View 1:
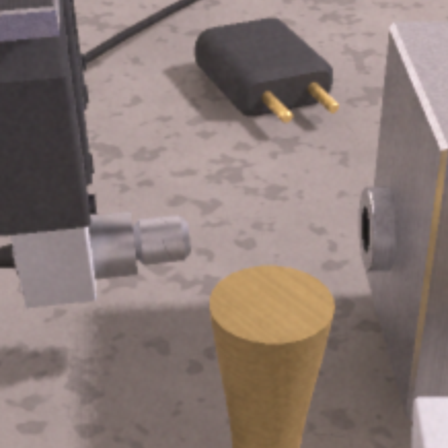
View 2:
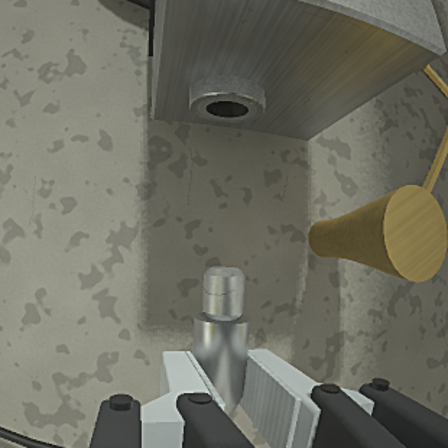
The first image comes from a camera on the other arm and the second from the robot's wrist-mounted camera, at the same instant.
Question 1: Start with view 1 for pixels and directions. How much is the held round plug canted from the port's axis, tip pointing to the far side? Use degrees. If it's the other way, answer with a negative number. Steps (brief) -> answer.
If it were straight, the held round plug would be seen about 88° from end-on
It's seen about 87° from end-on
Its tail end leans 88 - 87 = 1° to the near side, so its tip points to the far side
=> 1

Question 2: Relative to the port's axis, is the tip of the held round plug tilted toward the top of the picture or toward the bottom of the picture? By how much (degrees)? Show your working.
Tip at (188, 237)
20 mm back along its center line: (111, 245)
If it were straight, that would be at (110, 239)
The difference has a component of 6.0 px toward the bottom of the picture
At about 3.92 px/mm, that's 6.0 / 3.92 = 1.5 mm
Its tail end leans asin(1.5 / 20) = 4° that way, so its tip points toward the top of the picture
=> up, 4°

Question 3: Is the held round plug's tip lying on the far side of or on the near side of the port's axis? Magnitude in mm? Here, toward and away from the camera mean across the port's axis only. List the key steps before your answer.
View 1: tip at (188, 237), port at (365, 229)
View 2: tip at (224, 268), port at (227, 109)
Let g be the gap along the axis, d the offset away from view 1's camera, and s the offset downward in view 1
s ≈ 0.6 mm
In view 1 it looks 45.6 mm out along the axis: 0.98 g + 0.18 d = 45.6
In view 2 it looks 0.9 mm across the axis (right is positive): -0.93 d + 0.37 s = 0.9
Solving: g = 46.7 mm, d = -0.7 mm
=> near side, 0.7 mm
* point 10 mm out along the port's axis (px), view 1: (328, 230)
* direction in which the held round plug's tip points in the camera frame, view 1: [0.99, -0.11, 0.12]
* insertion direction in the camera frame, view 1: [0.99, -0.03, 0.10]
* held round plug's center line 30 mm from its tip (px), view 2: (218, 370)
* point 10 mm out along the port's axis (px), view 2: (227, 141)
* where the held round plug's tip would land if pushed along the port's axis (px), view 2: (230, 110)
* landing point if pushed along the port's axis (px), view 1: (366, 231)

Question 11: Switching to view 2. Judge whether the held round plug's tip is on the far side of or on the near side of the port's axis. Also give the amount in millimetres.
far side, 0.3 mm
